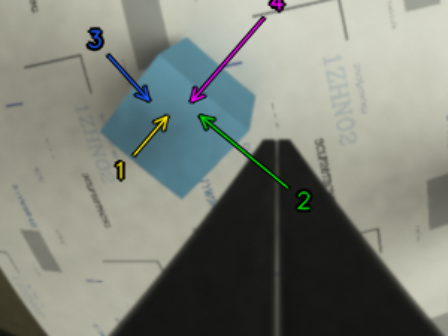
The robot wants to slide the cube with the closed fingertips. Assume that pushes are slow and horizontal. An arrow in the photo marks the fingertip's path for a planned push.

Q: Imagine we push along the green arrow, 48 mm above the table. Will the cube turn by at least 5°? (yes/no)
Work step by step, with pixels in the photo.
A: The push goes from (287, 187) to (201, 116).
In the photo, it goes mostly left.
The center of mass is at (183, 113). Projected to the push's height, it's at (175, 124).
The push's line passes above the center of mass.
Pushing left, above the center of mass, turns it counterclockwise.
Answer: yes
